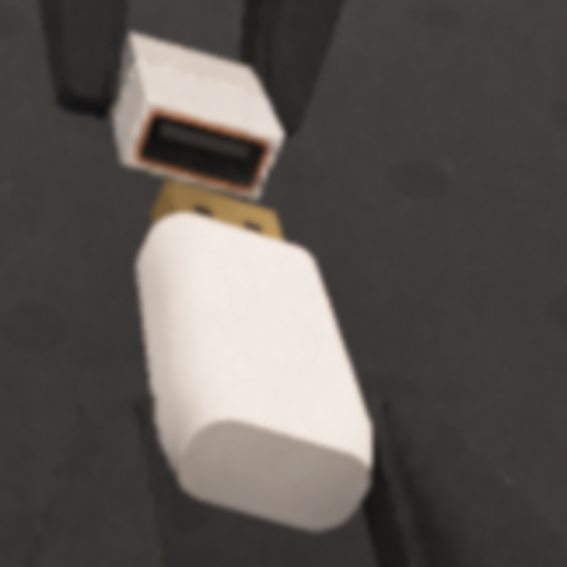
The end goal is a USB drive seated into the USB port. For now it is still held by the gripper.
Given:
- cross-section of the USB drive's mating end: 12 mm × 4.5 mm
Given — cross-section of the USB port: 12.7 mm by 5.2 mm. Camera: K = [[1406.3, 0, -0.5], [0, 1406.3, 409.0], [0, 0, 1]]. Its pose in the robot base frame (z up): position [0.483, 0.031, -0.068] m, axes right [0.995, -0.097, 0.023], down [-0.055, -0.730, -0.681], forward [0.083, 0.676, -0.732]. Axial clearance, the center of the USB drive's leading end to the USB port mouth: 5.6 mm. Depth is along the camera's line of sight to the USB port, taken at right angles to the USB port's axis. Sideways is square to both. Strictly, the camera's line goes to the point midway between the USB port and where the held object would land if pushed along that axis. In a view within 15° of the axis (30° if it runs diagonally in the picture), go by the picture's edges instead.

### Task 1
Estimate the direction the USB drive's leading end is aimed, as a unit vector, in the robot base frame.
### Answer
[0.12, 0.97, -0.23]
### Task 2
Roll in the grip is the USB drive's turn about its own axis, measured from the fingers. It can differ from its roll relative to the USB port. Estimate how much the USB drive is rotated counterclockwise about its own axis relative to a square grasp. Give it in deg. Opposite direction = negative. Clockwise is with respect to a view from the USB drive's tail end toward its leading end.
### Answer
-18
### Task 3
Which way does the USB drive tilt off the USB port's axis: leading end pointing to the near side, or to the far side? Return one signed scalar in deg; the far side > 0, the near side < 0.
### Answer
-3
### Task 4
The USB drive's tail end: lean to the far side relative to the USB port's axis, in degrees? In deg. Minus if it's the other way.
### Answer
3
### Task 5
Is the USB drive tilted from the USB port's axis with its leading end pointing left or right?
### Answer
Right
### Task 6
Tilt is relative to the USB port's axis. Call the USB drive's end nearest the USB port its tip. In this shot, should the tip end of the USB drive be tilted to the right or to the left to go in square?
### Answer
It should be tilted to the left.
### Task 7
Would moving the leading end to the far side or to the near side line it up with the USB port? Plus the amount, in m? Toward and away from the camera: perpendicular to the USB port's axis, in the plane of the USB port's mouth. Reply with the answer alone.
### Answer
0.0046 m to the near side
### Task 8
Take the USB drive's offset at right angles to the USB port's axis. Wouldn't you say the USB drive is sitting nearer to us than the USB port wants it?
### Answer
No
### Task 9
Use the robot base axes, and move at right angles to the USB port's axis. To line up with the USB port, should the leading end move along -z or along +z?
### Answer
+z
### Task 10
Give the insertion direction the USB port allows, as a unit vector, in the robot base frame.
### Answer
[0.11, 0.95, -0.28]
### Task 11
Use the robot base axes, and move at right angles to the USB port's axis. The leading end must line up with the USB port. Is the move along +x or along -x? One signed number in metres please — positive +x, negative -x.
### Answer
-0.0007
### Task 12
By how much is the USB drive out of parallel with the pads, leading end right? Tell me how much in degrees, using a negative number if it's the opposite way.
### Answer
1
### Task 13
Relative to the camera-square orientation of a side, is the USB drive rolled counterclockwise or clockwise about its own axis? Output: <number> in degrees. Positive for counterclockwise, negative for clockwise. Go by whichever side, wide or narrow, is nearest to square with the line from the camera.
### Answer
-35
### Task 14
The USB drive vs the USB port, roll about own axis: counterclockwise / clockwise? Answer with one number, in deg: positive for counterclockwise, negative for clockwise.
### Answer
-2
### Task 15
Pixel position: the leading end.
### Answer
[213, 213]
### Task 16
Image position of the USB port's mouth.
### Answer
[202, 151]
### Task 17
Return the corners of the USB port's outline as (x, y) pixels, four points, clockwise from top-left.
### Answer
[153, 111], [268, 144], [250, 189], [137, 157]
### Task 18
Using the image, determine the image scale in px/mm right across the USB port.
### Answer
9.7
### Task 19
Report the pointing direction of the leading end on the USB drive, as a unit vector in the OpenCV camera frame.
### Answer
[0.02, -0.56, 0.83]
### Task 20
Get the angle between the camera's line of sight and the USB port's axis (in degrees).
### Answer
22
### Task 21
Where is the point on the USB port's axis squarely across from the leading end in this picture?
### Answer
[209, 171]
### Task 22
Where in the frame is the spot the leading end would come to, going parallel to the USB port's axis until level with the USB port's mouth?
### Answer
[206, 192]
